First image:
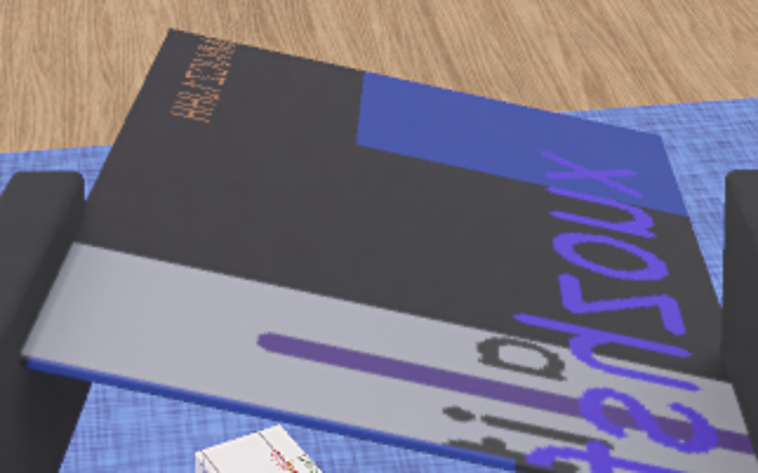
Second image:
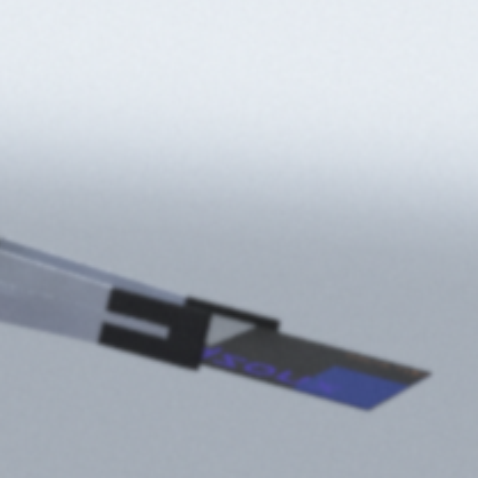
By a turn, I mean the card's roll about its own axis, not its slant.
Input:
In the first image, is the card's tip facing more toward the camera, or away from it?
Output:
away
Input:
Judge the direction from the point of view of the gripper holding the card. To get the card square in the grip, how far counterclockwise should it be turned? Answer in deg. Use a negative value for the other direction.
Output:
+13
